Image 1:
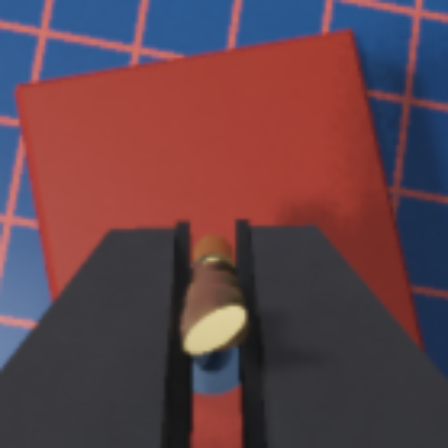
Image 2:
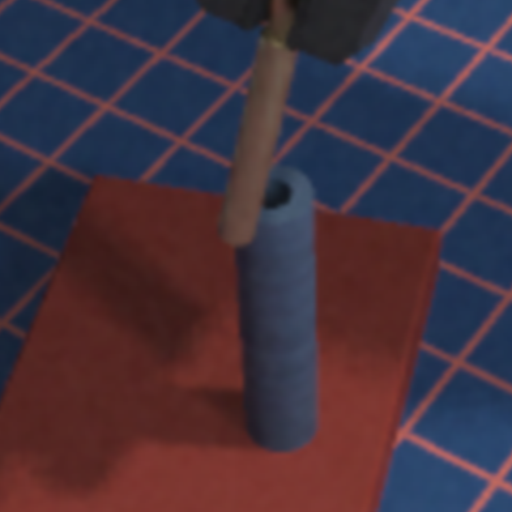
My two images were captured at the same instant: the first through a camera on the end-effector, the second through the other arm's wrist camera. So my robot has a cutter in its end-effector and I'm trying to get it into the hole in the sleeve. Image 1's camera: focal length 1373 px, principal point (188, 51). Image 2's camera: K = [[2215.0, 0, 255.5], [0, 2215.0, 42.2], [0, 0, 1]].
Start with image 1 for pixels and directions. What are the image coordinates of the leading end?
(213, 254)
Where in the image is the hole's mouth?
(212, 350)
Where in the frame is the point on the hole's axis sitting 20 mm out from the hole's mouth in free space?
(253, 349)
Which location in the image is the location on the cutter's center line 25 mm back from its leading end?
(214, 278)
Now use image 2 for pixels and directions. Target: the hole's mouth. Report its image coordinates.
(272, 194)
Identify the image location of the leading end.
(235, 234)
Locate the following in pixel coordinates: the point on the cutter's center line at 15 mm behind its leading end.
(262, 114)
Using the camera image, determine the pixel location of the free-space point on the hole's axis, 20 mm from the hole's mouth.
(265, 41)
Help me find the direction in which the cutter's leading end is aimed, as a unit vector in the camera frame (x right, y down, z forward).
[-0.17, 0.77, 0.62]
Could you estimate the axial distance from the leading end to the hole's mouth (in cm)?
0.28
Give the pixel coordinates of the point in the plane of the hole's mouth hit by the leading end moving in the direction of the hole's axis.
(236, 254)
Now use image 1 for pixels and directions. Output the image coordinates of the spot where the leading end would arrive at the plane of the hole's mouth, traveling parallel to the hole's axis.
(208, 256)
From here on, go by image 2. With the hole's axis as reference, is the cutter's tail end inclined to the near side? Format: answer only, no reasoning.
No
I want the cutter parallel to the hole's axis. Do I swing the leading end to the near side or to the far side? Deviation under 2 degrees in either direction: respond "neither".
Far side
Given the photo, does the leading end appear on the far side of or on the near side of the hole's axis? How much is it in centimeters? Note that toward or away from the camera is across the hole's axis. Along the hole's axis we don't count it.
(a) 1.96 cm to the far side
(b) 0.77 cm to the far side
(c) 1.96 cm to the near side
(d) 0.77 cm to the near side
d
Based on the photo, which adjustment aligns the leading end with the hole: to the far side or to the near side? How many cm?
0.77 cm to the far side
